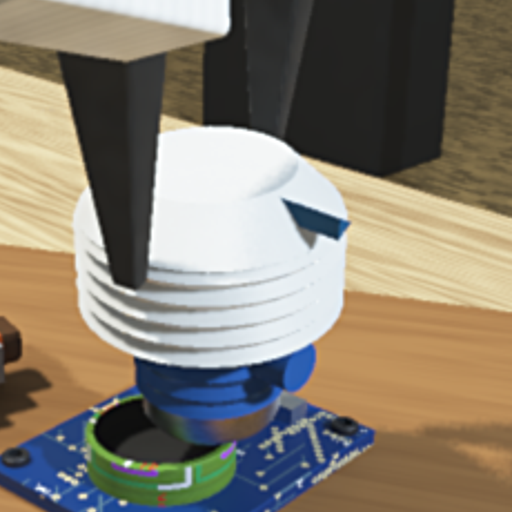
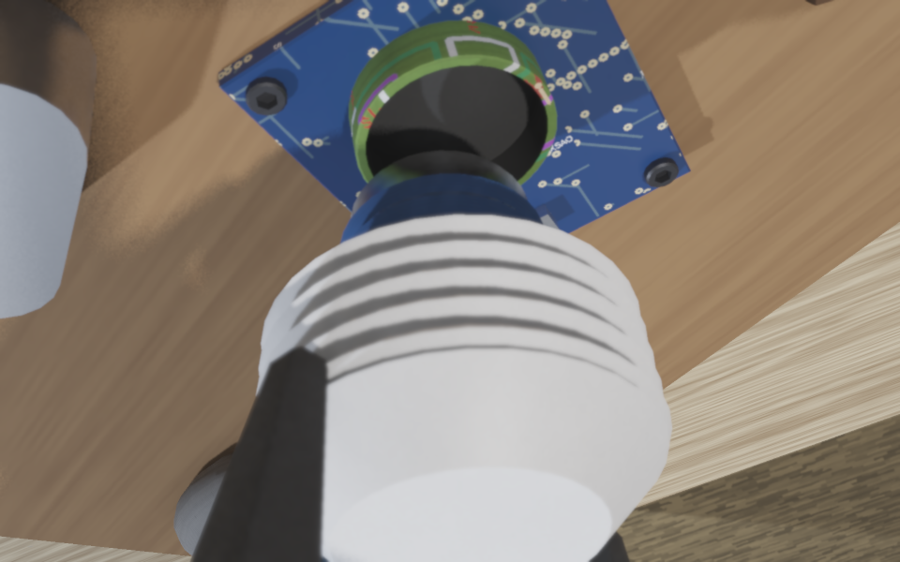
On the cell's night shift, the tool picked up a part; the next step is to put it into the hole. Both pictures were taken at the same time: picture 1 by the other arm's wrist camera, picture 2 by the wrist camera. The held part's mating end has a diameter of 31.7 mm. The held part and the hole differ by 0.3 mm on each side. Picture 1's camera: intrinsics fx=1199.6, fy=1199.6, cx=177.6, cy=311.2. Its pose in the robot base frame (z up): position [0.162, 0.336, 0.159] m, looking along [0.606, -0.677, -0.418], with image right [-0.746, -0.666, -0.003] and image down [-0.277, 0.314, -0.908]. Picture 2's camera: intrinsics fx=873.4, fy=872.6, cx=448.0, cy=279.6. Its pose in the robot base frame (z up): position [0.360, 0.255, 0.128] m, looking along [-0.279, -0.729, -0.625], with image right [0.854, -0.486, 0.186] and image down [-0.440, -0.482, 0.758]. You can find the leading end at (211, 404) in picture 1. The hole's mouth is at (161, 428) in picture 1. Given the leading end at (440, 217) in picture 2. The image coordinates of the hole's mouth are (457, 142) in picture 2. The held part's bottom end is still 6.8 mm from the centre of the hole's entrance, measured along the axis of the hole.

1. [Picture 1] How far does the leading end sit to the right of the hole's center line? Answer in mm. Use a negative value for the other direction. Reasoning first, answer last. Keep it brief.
Leading end at (211, 404), hole at (161, 428)
Gap along the axis ≈ 6.8 mm
Pushed straight in, it lands at (210, 429)
Its miss has a component of 49.8 px to the right
Scale that way ≈ 4.24 px/mm
Offset = 49.8 / 4.24 = 11.7 mm
So: 11.7
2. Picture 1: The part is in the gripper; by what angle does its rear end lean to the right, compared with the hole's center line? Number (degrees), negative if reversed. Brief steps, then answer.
Leading end at (211, 404)
50 mm back along its center line: (209, 213)
If it were straight, that would be at (213, 201)
The difference has a component of 3.9 px to the left
At about 4.68 px/mm, that's 3.9 / 4.68 = 0.8 mm
Its rear end leans asin(0.8 / 50) = 1° that way, so its leading end points to the right
So: -1
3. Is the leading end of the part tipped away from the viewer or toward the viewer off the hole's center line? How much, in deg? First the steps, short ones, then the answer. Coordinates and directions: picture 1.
If it were straight, the part would be seen about 61° from end-on
It's seen about 53° from end-on
Its rear end leans 61 - 53 = 8° toward the viewer, so its leading end points away from the viewer
So: 8 degrees away
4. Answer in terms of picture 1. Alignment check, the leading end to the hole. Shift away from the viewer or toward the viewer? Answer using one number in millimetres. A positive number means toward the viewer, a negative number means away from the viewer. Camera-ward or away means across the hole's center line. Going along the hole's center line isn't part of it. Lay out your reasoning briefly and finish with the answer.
Picture 1: leading end at (211, 404), hole at (161, 428)
Picture 2: leading end at (440, 217), hole at (457, 142)
Let g be the gap along the axis, d the offset away from picture 1's camera, and s the offset to the right in picture 1
s ≈ 11.7 mm
In picture 1 it looks 5.4 mm out along the axis: 0.86 g + 0.5 d - 0.01 s = 5.4
In picture 2 it looks -6.8 mm across the axis (right is positive): 0.85 d - 0.53 s = -6.8
Solving: g = 6.8 mm, d = -0.7 mm
So: -0.7
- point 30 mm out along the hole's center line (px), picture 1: (159, 313)
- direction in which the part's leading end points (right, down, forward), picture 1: [0.02, 0.85, 0.53]
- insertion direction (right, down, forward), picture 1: [0.00, 0.91, 0.42]
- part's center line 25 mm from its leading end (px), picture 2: (450, 324)
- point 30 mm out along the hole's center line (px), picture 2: (496, 272)
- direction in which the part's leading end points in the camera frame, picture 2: [-0.07, -0.73, 0.68]
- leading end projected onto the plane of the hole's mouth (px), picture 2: (433, 190)
